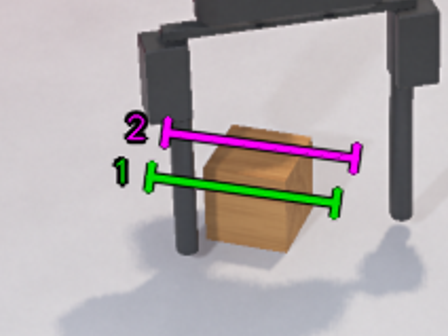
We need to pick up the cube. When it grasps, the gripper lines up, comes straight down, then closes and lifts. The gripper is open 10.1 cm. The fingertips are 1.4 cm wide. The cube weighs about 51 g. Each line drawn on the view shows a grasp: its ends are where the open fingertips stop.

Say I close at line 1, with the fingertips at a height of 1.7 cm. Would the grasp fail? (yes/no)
no
